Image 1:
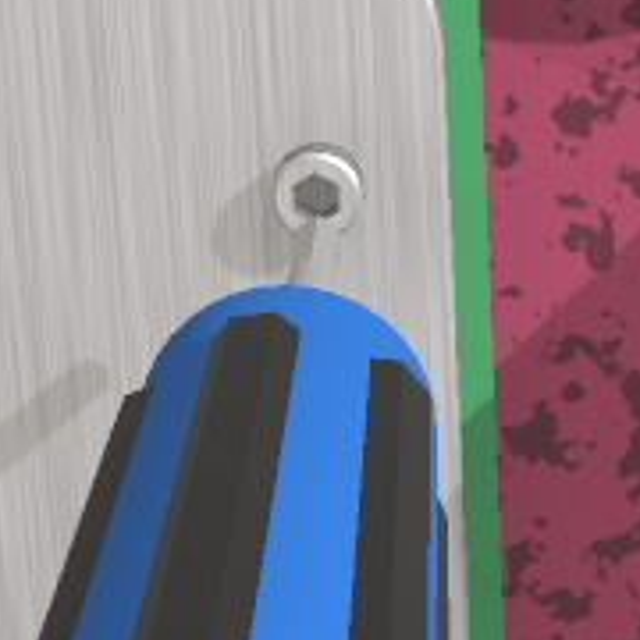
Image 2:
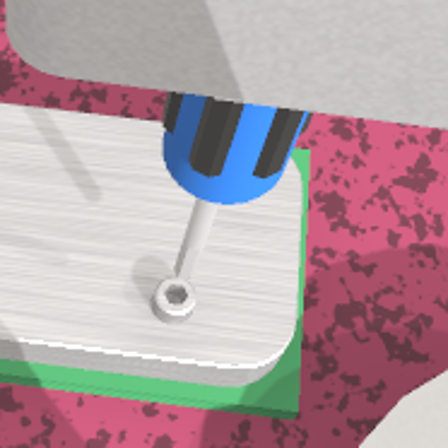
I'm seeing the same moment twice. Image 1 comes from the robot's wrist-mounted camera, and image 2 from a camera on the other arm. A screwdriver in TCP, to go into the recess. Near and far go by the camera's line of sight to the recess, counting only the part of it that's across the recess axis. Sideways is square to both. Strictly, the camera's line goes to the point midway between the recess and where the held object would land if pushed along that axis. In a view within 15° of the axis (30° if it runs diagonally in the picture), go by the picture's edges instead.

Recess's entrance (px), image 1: (316, 198)
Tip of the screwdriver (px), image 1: (318, 236)
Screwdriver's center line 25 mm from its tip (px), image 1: (298, 362)
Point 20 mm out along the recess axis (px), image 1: (295, 271)
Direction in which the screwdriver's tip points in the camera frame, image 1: [0.00, -0.32, 0.95]
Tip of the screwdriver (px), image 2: (184, 271)
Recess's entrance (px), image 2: (176, 294)
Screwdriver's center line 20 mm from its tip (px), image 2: (205, 206)
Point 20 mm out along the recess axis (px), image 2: (203, 232)
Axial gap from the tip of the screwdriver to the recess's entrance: 9.1 mm
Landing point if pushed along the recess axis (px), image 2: (172, 298)
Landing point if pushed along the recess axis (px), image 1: (326, 205)

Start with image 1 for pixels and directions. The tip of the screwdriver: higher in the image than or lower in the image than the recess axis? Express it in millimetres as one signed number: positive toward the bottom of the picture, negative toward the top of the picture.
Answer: +0.5

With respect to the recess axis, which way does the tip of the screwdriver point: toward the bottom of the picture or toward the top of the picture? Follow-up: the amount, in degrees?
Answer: 3 deg up

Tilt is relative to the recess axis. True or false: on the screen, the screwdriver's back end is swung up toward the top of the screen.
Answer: False

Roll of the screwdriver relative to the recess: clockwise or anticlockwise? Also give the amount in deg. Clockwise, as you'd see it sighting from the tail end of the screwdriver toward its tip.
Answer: 3 deg clockwise

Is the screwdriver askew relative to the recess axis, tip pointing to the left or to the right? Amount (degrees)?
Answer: 1 deg left

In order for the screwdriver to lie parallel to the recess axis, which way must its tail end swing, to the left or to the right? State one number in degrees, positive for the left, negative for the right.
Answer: +1

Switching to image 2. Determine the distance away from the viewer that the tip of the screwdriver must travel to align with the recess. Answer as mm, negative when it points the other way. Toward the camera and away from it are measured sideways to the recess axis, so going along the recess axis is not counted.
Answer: +0.8

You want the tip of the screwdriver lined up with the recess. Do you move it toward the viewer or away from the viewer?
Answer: Away

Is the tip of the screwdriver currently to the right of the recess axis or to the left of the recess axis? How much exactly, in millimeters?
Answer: 0.3 mm left
